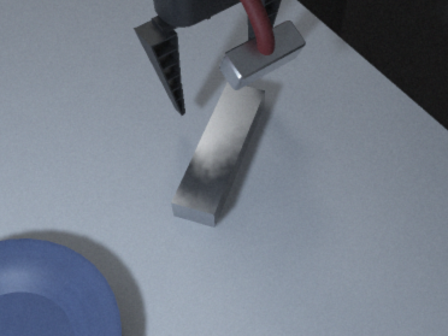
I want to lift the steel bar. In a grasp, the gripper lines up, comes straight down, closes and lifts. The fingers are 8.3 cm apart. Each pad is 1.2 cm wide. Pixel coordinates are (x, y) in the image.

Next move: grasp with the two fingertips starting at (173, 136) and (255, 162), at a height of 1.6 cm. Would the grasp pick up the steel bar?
Yes.
